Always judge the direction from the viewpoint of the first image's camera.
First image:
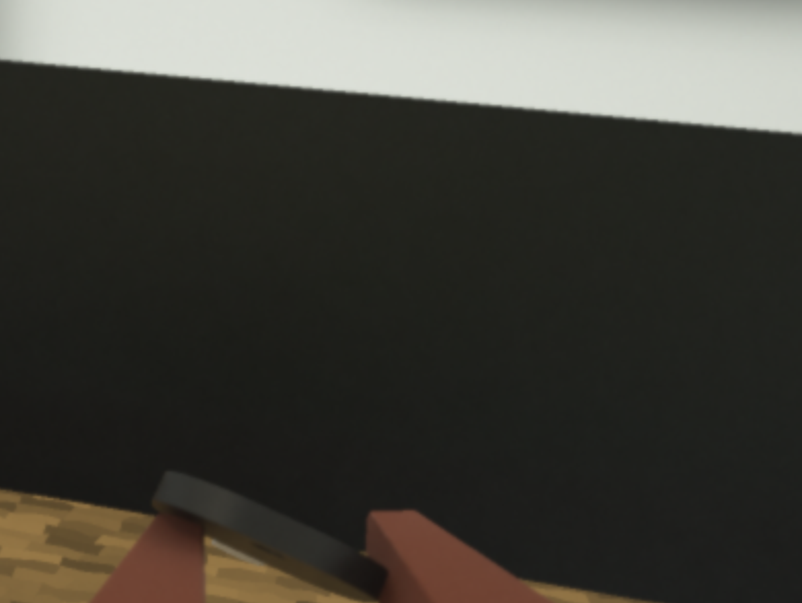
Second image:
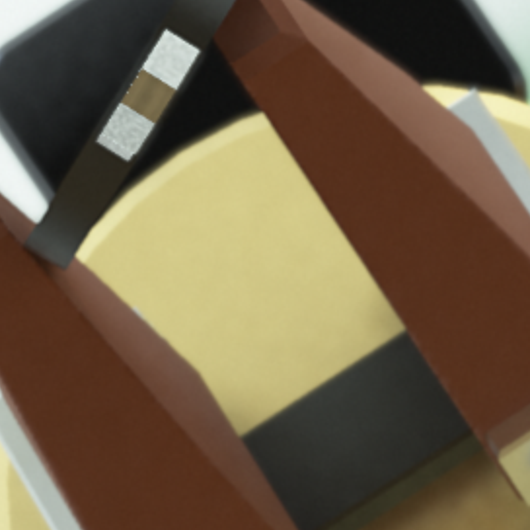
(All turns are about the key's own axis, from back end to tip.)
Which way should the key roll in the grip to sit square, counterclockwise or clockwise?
Counterclockwise
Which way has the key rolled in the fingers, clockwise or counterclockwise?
Clockwise
